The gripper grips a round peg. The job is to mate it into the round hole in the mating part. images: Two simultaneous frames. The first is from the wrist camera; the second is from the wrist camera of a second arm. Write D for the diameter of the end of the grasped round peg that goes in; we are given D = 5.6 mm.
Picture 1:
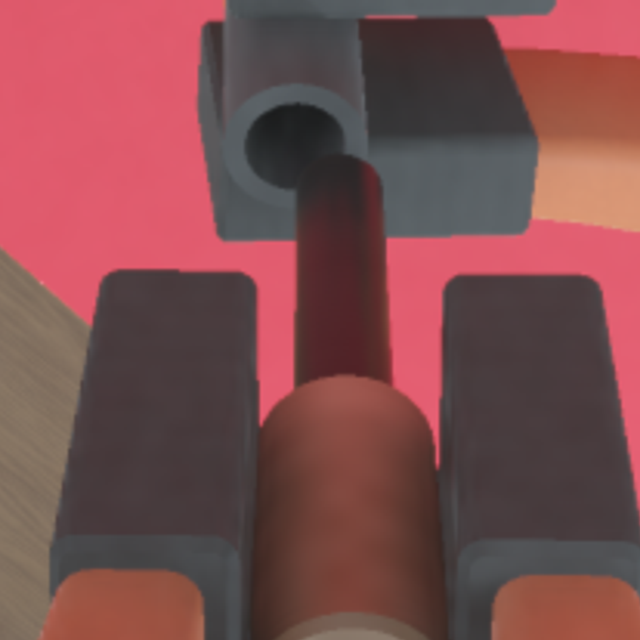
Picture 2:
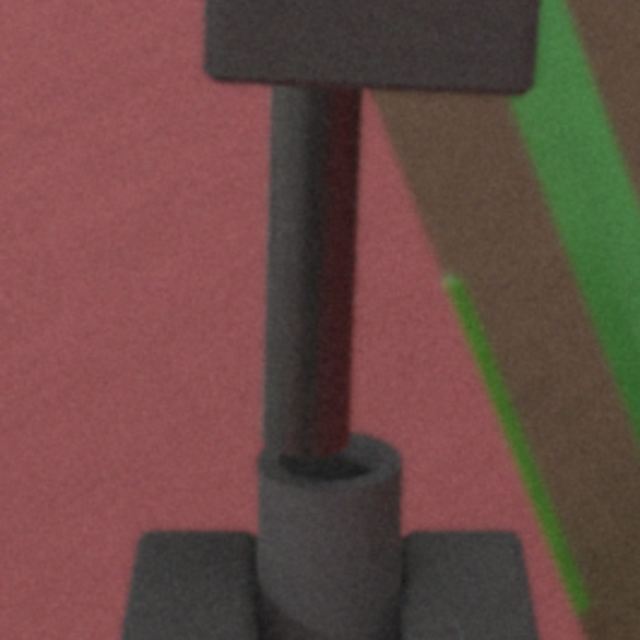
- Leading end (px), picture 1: (339, 191)
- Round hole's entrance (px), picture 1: (295, 146)
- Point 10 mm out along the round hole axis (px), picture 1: (298, 238)
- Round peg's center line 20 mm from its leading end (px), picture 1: (343, 386)
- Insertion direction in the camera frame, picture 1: [-0.03, -0.38, 0.92]
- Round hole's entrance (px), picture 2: (329, 459)
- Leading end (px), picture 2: (305, 439)
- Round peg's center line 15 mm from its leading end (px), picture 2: (312, 208)
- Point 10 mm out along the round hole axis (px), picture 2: (329, 312)
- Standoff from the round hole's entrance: 3 mm
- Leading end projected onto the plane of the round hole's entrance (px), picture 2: (305, 478)
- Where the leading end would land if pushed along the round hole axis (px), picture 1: (337, 168)
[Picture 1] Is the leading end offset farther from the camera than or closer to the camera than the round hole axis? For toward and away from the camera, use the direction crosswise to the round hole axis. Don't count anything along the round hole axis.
Farther
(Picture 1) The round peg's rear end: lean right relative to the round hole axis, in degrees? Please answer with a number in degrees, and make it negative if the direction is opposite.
-1
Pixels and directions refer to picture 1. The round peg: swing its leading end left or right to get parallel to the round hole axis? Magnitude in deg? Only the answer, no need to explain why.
1° left
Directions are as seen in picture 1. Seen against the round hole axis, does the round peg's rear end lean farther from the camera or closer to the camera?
Closer
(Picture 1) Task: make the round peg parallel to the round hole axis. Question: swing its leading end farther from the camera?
No
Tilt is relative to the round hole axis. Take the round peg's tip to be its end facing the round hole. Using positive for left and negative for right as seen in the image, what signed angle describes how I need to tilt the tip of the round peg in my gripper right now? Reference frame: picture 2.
-2°
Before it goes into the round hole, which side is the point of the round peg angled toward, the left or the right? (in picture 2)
It's angled toward the left.
